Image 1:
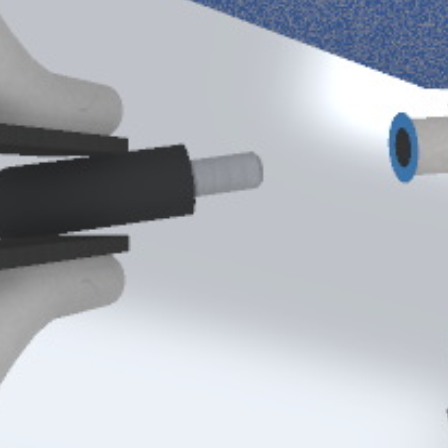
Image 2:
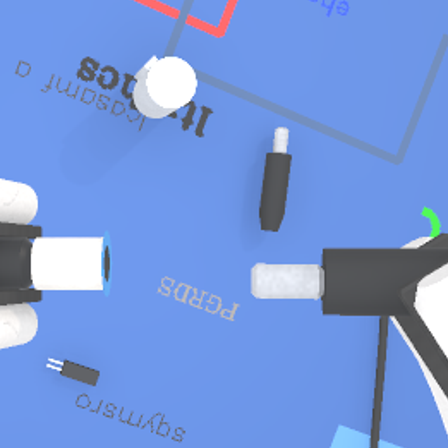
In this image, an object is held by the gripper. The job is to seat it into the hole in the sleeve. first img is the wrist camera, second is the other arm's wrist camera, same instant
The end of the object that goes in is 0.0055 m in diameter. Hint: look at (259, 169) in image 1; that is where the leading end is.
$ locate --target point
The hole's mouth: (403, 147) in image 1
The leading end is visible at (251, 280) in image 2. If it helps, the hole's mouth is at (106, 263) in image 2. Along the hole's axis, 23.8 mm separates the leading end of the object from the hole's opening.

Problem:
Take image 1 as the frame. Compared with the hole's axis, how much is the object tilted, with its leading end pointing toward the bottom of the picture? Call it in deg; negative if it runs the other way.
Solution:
-4
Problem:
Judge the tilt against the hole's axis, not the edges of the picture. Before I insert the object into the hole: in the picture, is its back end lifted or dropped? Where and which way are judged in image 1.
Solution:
Dropped
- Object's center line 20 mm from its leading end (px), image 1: (126, 187)
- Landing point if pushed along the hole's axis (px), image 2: (105, 280)
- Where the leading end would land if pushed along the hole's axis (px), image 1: (410, 158)
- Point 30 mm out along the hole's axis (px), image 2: (290, 263)
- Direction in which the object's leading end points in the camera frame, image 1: [0.97, -0.14, 0.18]
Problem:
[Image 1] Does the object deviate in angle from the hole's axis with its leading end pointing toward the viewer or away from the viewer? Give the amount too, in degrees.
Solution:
0 deg
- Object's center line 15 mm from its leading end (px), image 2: (350, 281)
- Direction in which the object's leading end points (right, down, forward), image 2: [-0.97, 0.00, 0.24]
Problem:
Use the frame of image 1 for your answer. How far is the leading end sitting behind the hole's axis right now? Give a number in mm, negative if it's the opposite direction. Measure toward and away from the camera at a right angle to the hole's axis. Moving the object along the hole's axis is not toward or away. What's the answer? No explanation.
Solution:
-3
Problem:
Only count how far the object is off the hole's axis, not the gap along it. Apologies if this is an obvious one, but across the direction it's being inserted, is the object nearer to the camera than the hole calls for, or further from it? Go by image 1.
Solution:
nearer
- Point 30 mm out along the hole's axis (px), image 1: (214, 160)
